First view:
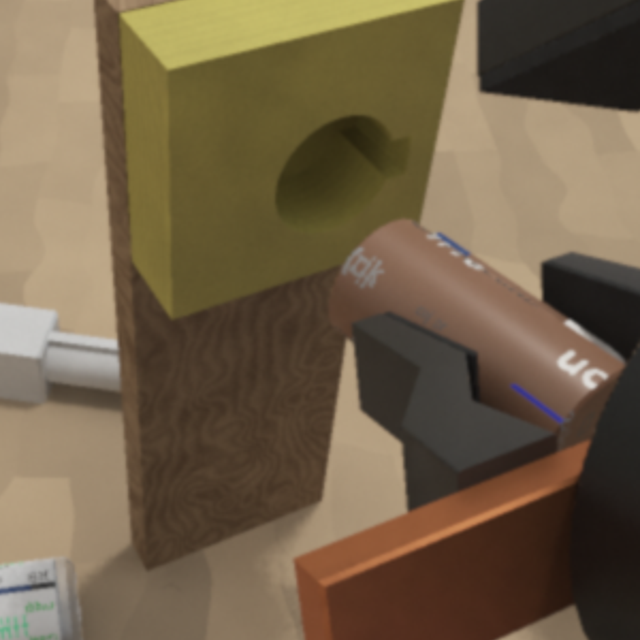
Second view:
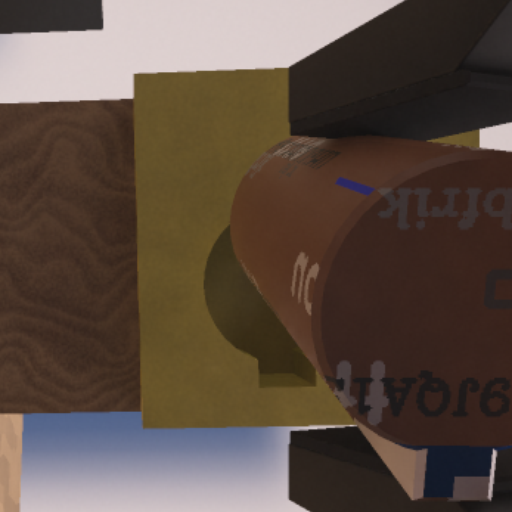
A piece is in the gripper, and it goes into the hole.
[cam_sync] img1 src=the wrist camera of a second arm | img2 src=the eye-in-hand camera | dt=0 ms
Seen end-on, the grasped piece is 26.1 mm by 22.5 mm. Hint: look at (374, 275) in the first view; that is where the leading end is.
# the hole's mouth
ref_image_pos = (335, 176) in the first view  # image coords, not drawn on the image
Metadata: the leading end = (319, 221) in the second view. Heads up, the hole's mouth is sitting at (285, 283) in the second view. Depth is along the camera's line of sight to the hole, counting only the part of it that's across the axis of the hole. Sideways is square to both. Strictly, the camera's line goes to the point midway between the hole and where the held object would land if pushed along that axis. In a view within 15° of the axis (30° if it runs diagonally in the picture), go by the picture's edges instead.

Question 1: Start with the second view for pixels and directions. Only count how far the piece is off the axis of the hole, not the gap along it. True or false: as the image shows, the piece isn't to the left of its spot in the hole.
False
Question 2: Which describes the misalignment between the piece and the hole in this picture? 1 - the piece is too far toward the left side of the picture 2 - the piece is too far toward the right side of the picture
1
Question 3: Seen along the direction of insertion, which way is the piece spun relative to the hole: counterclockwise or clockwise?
It's spun clockwise.
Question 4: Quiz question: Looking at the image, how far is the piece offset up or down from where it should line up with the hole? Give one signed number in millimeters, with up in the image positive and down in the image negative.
+7.9 mm
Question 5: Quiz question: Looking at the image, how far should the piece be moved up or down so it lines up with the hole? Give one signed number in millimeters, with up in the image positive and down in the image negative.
-7.9 mm
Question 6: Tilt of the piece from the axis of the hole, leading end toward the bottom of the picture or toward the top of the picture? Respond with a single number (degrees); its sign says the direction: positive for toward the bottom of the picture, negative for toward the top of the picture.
-12.3
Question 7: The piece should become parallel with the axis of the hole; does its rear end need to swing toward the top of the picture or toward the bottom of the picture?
Up
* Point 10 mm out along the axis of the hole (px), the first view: (363, 206)
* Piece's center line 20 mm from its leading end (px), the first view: (461, 340)
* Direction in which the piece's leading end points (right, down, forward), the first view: [-0.63, -0.58, 0.52]
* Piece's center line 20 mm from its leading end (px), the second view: (367, 249)
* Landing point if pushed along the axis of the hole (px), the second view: (279, 233)
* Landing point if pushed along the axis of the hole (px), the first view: (298, 190)
